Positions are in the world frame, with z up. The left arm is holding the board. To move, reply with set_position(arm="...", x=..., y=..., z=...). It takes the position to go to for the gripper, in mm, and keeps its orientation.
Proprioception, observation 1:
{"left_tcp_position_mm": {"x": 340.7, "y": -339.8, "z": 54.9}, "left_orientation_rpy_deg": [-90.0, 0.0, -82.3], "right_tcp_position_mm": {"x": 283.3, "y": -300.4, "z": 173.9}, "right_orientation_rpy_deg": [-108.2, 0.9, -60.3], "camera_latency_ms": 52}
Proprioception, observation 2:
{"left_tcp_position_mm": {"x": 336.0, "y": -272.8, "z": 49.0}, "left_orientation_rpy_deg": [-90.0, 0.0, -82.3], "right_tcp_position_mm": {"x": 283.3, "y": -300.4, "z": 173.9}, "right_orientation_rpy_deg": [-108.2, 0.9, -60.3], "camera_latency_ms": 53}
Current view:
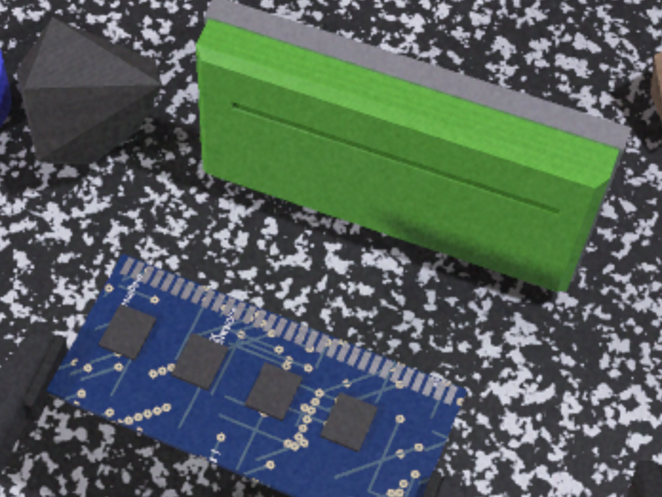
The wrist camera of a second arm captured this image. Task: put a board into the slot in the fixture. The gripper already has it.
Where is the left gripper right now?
{"x": 336.0, "y": -272.8, "z": 49.0}
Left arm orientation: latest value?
[-90.0, 0.0, -82.3]
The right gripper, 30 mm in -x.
set_position(arm="right", x=253.3, y=-300.4, z=173.9)
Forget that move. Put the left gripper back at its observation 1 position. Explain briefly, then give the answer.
Now at {"x": 336.0, "y": -272.8, "z": 49.0}
Move by {"x": 4.7, "y": -67.0, "z": 5.9}
x: 336.0 + 4.7 = 340.7
y: -272.8 - 67.0 = -339.8
z: 49.0 + 5.9 = 54.9
So: set_position(arm="left", x=340.7, y=-339.8, z=54.9)
